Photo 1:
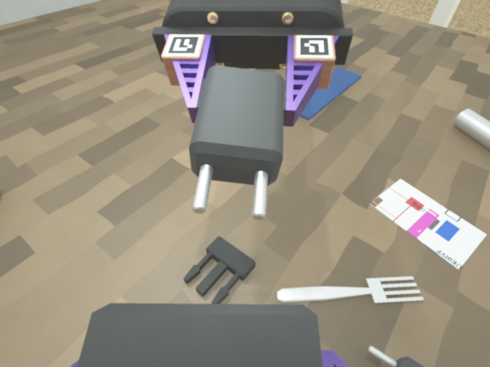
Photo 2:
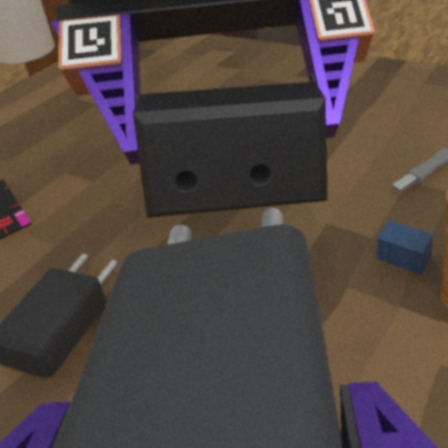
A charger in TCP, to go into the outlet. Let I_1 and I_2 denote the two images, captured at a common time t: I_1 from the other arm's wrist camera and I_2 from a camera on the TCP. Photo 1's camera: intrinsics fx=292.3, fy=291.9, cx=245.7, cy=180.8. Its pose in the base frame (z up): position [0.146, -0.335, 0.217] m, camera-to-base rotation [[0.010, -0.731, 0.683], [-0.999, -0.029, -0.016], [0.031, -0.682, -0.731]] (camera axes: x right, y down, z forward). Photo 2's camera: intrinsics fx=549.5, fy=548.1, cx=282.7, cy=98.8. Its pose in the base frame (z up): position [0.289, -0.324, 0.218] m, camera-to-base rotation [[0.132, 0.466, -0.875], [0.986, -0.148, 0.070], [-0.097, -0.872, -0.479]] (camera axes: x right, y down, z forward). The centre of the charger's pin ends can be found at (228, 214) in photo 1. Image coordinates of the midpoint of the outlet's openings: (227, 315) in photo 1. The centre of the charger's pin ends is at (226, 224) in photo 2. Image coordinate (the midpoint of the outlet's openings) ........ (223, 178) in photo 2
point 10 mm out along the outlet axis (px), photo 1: (229, 277)
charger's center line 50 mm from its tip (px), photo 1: (242, 106)
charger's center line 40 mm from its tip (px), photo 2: (213, 383)
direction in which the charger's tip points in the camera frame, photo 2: [-0.05, -0.33, 0.94]
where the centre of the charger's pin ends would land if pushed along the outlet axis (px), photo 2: (224, 166)
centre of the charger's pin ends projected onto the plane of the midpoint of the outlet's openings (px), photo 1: (223, 313)

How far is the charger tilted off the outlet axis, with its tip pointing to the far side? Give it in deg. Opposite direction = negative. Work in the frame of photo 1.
-1

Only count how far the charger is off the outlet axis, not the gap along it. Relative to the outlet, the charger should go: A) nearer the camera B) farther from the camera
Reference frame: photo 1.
B

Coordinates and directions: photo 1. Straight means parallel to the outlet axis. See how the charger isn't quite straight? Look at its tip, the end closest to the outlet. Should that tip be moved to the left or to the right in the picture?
Right

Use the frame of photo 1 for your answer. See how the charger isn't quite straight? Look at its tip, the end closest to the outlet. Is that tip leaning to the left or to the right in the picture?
Left

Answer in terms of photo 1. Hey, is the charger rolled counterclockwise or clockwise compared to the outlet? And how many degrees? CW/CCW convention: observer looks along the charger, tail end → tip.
counterclockwise, 8 degrees

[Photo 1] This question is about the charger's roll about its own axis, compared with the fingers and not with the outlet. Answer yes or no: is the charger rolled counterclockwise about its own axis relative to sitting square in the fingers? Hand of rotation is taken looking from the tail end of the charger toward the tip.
yes
